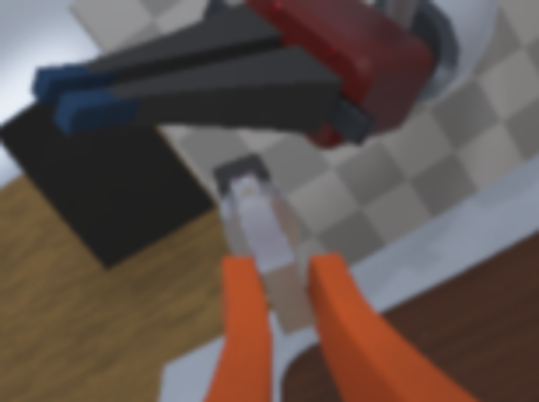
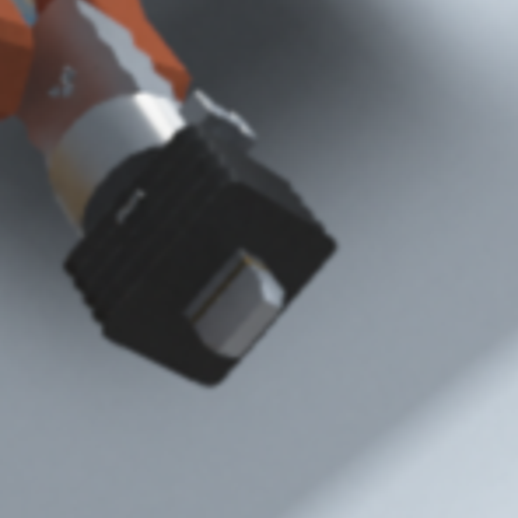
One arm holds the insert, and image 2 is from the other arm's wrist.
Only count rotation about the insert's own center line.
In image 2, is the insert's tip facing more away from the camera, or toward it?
toward
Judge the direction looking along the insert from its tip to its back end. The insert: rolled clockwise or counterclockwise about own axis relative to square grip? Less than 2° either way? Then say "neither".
clockwise
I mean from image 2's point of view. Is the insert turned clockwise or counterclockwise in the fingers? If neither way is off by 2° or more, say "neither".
clockwise
